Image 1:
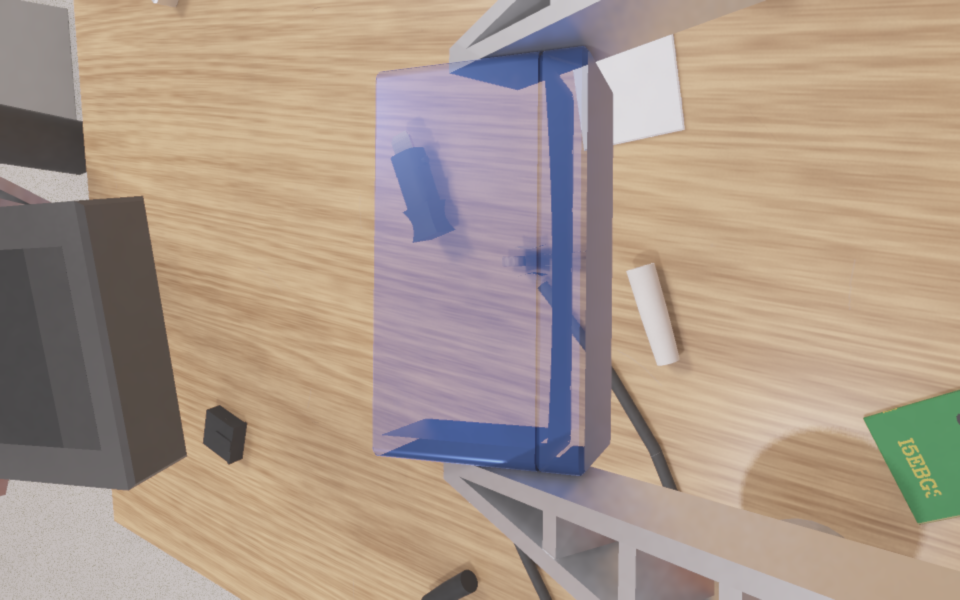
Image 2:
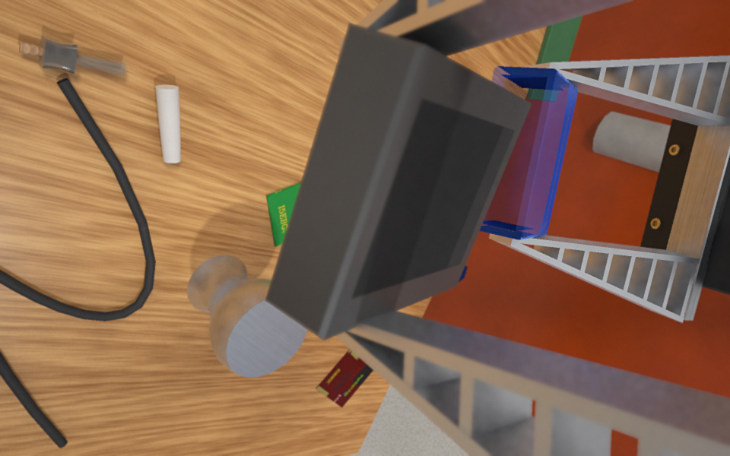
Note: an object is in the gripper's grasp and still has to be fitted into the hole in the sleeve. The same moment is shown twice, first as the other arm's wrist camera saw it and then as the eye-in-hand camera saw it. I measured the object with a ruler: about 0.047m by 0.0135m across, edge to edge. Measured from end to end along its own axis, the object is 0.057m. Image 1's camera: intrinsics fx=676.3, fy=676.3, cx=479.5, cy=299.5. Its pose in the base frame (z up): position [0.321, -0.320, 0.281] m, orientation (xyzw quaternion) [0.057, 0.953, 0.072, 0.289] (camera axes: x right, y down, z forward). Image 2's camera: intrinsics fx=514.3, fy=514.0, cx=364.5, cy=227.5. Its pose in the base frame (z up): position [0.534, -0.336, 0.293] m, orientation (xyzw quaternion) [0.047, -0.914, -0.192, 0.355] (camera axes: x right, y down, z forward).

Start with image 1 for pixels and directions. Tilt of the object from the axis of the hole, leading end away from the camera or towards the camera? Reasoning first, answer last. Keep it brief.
Leading end at (140, 340)
30 mm back along its center line: (8, 340)
If it were straight, that would be at (14, 335)
The difference has a component of 6.0 px towards the camera
At about 5.54 px/mm, that's 6.0 / 5.54 = 1.1 mm
Its rear end leans asin(1.1 / 30) = 2° that way, so its leading end points away from the camera
=> away
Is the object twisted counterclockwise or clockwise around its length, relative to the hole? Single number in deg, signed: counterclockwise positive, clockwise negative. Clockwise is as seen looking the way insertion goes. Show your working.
Across its leading end, its midline runs from (115, 202) to (162, 468)
Matched to the hole, that would run from (138, 203) to (141, 477)
So it's rolled about 12° clockwise
=> -12
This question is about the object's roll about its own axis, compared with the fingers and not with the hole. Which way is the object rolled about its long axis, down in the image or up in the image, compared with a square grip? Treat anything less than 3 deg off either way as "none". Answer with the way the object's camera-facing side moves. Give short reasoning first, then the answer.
Across its leading end, its midline runs from (115, 202) to (162, 468)
Square in the fingers, that would run from (156, 208) to (122, 481)
So it's rolled about 22° down in the image
=> down
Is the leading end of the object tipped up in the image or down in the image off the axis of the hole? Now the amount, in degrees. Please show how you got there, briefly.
Leading end at (140, 340)
30 mm back along its center line: (8, 340)
If it were straight, that would be at (14, 335)
The difference has a component of 4.1 px down in the image
At about 5.54 px/mm, that's 4.1 / 5.54 = 0.7 mm
Its rear end leans asin(0.7 / 30) = 1° that way, so its leading end points up in the image
=> 1 deg up
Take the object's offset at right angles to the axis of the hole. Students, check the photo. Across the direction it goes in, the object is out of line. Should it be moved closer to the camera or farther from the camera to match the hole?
Farther
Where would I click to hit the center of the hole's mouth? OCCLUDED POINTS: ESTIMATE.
(406, 266)
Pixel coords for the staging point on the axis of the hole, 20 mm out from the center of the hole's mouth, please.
(296, 268)
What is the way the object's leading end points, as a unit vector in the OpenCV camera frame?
[0.95, -0.02, -0.32]
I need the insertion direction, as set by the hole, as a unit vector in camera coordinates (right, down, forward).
[0.94, 0.01, -0.35]
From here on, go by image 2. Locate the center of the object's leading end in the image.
(468, 189)
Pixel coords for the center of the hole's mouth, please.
(507, 152)
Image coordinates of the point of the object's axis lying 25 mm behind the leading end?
(424, 188)
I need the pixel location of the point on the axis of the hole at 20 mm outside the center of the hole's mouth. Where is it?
(485, 146)
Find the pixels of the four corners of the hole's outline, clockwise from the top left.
(500, 74), (547, 76), (515, 231), (471, 221)
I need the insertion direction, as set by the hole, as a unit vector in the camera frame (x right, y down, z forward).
[0.56, -0.03, 0.83]
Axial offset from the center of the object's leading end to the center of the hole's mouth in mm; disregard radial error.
45.0 mm
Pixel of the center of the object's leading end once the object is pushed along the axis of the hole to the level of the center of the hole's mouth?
(524, 193)
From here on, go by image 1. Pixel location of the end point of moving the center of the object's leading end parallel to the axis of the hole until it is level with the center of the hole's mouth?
(380, 349)
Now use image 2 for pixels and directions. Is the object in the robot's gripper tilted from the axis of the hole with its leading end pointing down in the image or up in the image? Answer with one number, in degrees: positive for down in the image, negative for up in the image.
-1
